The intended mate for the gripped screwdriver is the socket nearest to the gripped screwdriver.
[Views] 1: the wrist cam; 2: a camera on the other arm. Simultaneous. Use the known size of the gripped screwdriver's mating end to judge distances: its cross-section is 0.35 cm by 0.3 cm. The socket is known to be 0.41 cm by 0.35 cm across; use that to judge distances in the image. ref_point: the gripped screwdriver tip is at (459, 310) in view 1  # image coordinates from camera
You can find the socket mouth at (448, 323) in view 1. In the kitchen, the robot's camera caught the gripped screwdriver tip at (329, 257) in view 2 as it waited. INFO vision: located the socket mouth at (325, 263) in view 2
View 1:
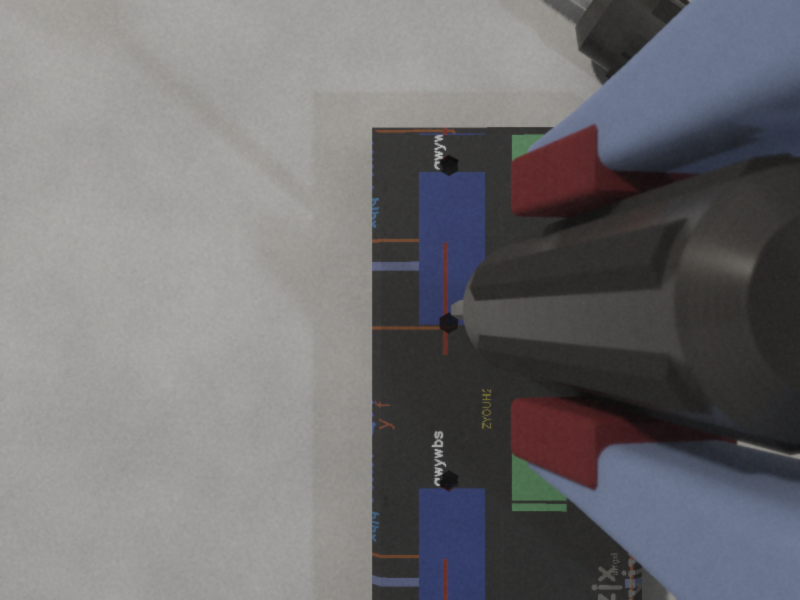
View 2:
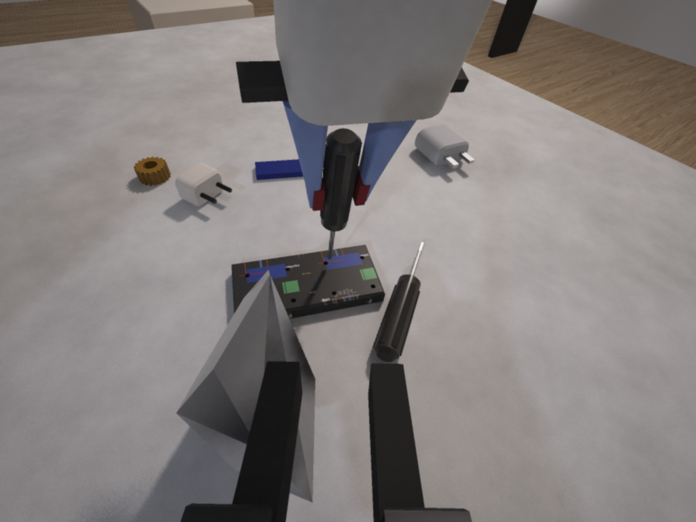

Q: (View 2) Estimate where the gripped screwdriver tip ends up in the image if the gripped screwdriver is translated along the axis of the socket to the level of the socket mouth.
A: (329, 264)

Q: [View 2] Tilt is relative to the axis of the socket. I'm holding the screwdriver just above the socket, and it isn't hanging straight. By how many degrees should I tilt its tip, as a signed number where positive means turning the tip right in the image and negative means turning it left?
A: 3°

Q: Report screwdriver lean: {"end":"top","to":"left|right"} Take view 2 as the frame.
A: {"end":"top","to":"right"}

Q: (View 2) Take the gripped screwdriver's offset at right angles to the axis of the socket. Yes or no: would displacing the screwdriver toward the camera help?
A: No

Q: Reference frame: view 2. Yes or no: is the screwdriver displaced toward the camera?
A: Yes

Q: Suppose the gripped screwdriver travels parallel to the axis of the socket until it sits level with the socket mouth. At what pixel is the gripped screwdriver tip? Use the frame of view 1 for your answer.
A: (457, 310)

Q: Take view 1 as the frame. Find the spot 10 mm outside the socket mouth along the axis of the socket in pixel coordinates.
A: (450, 324)

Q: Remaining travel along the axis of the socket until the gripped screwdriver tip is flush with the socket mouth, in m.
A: 0.0079 m

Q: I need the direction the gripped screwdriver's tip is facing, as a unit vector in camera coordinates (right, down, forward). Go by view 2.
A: [-0.11, 0.52, 0.84]

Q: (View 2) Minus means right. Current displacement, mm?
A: -2.8 mm

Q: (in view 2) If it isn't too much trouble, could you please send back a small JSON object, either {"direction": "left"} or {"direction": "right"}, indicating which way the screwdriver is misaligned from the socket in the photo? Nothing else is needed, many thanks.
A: {"direction": "right"}

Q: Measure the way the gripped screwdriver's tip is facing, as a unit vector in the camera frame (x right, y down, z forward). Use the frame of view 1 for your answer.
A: [-0.13, 0.01, 0.99]

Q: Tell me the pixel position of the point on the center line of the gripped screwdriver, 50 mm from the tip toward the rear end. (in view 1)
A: (540, 308)

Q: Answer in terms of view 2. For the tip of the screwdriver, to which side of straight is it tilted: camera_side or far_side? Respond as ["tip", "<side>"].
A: ["tip", "far_side"]

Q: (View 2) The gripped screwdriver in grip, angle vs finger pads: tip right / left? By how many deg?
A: 0°

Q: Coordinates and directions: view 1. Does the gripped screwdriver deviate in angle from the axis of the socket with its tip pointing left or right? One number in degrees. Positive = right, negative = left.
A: -9

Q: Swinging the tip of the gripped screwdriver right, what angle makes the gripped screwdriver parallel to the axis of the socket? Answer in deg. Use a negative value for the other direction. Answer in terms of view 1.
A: +9

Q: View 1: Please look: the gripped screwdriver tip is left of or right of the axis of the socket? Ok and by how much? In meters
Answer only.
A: right, 0.0016 m
